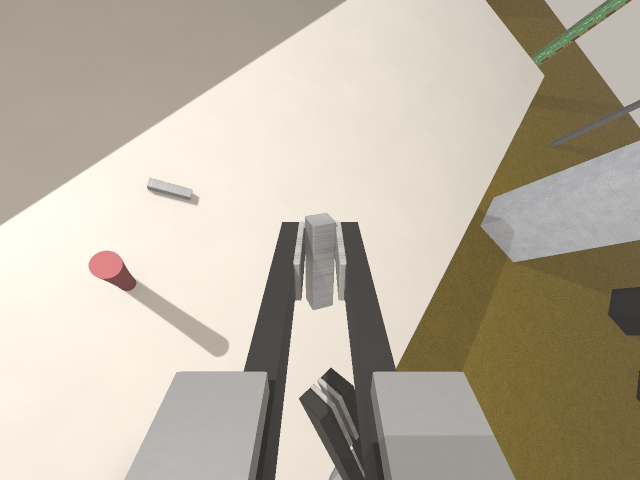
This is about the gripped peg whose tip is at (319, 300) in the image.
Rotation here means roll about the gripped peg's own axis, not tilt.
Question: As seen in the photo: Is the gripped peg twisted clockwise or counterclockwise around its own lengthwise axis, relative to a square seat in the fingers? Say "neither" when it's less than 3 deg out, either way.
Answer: Counterclockwise
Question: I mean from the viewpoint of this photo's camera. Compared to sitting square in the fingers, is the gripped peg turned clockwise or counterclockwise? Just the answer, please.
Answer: Counterclockwise
